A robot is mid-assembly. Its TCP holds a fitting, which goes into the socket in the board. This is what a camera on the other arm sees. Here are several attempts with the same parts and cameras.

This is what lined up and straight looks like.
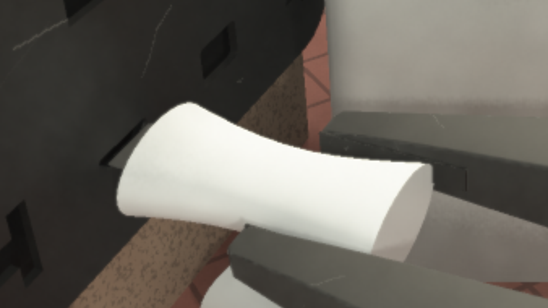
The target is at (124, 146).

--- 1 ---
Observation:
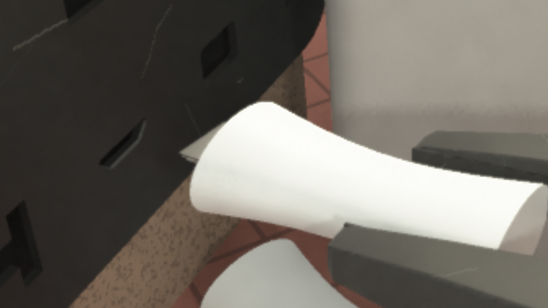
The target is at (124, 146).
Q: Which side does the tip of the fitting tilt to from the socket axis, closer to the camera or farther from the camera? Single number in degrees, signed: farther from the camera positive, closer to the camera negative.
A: +1
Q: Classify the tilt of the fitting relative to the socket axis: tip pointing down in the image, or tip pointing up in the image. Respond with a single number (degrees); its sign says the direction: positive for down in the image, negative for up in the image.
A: -3
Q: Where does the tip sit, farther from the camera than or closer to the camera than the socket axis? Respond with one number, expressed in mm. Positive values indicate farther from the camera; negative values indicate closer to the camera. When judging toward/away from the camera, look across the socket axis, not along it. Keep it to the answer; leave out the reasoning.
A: -12
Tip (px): (202, 143)
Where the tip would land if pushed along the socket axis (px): (94, 113)

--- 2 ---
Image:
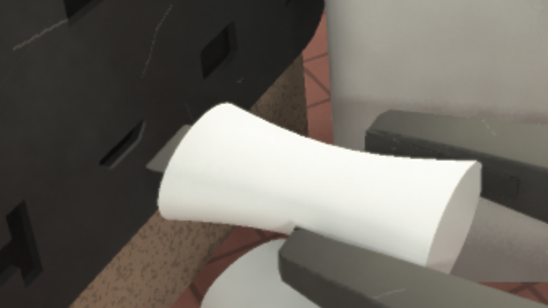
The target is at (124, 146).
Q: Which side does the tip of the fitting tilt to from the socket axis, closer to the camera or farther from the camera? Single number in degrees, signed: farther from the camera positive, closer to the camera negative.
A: -1
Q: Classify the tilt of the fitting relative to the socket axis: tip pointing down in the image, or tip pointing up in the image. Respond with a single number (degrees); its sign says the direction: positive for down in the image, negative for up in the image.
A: +1
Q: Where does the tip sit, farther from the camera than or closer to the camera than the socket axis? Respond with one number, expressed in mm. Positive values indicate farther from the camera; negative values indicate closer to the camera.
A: -1
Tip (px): (165, 150)
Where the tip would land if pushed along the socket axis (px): (123, 138)

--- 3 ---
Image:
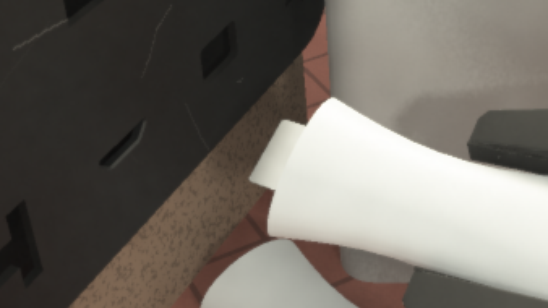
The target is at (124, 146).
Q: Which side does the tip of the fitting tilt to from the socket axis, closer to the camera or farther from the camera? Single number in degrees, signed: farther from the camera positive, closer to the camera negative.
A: -4
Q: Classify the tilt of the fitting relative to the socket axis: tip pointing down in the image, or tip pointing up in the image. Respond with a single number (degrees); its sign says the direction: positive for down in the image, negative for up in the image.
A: -3
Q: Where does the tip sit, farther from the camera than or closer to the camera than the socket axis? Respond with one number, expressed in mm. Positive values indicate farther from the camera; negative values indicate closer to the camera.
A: +2
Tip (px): (266, 152)
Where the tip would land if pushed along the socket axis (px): (138, 118)

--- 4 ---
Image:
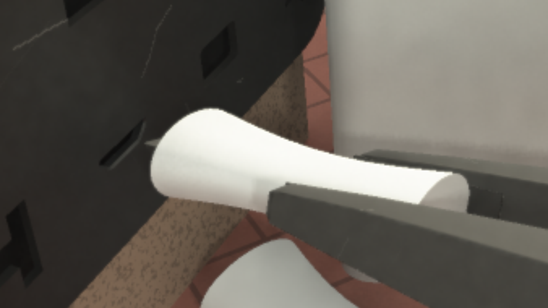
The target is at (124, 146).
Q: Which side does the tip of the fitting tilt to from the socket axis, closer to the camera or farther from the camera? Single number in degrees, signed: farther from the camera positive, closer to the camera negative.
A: +2
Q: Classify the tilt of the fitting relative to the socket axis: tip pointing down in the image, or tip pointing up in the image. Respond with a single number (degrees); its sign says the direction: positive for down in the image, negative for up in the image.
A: -1
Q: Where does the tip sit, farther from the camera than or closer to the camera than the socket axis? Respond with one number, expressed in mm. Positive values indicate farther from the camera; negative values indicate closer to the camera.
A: +2
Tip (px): (164, 143)
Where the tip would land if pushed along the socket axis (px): (135, 135)

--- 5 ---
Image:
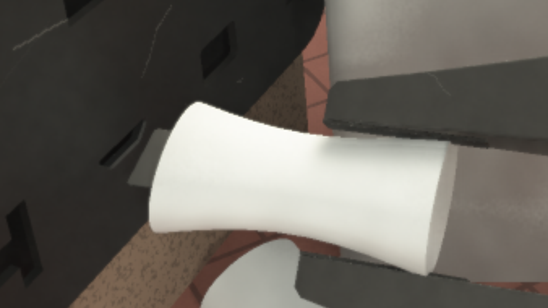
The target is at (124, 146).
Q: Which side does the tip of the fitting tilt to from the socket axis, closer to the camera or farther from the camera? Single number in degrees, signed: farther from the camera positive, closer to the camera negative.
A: -7
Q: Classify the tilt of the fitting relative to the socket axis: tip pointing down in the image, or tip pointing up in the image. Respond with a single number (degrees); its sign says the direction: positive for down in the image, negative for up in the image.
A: +7
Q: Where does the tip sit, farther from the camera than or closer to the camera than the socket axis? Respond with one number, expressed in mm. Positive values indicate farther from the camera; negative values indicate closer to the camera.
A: -3
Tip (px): (142, 160)
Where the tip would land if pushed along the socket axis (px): (113, 151)
